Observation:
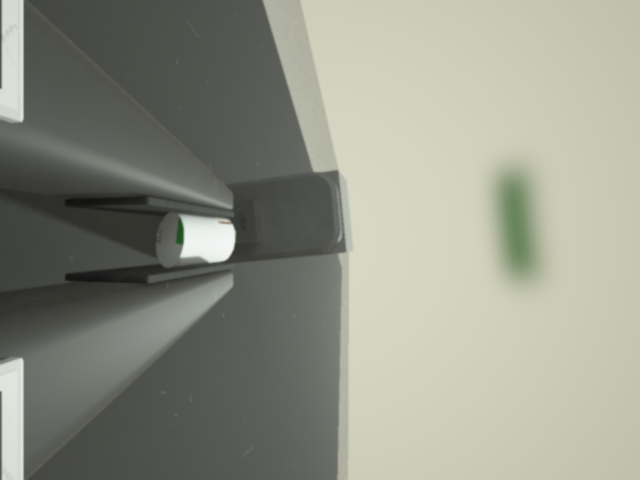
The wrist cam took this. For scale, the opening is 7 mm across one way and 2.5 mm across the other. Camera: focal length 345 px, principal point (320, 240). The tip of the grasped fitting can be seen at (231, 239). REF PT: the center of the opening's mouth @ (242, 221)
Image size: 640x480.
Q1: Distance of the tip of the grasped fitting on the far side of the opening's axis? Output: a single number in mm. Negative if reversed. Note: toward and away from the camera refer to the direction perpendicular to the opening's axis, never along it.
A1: -7.6
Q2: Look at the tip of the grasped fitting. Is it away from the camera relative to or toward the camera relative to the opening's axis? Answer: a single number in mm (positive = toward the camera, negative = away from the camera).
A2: 7.6
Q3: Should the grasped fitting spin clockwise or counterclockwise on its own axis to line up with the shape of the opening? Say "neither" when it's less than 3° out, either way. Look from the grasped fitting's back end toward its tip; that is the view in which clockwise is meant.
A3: counterclockwise
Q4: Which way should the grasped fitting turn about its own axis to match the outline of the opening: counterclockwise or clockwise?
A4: counterclockwise
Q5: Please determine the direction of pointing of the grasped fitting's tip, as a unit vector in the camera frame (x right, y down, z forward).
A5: [0.20, 0.00, 0.98]
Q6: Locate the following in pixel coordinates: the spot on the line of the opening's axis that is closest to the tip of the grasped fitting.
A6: (211, 217)
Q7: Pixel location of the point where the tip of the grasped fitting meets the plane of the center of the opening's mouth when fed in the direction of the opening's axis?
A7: (259, 240)
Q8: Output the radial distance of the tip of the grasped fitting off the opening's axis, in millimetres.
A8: 10.0 mm
